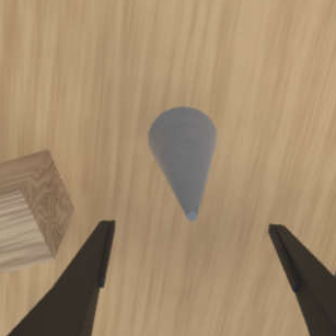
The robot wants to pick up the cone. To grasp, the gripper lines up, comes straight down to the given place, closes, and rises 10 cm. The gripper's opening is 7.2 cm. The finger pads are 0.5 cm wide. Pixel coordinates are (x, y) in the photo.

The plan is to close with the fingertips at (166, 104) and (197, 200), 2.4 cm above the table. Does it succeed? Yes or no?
Yes
